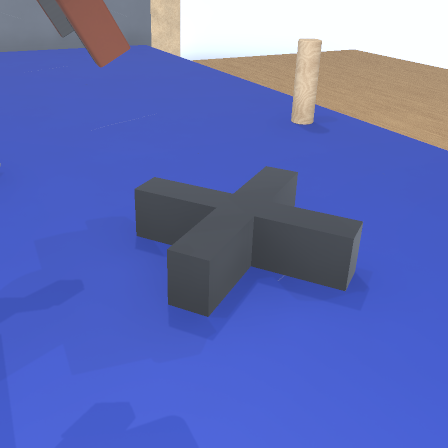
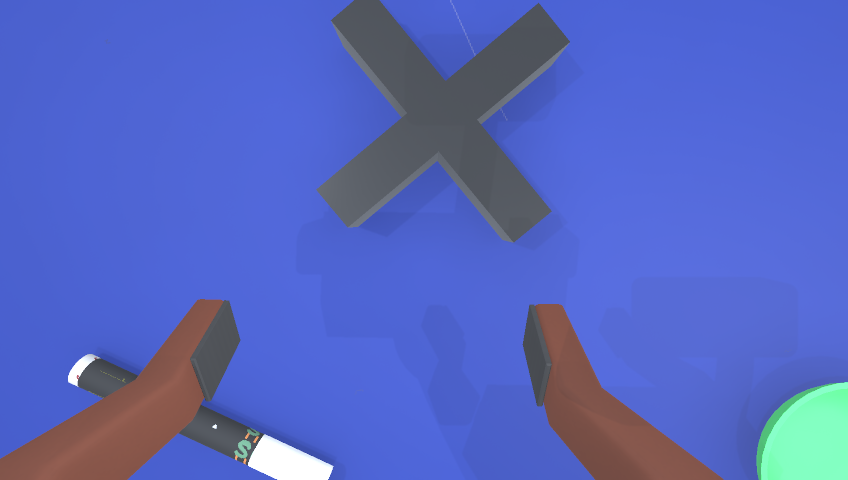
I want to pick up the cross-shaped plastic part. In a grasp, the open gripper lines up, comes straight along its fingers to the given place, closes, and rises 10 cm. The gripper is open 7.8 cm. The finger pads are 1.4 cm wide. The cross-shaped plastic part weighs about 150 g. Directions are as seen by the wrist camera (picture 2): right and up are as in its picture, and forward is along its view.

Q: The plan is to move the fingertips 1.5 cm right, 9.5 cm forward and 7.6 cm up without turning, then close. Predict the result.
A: It's held firmly, and lifts cleanly.
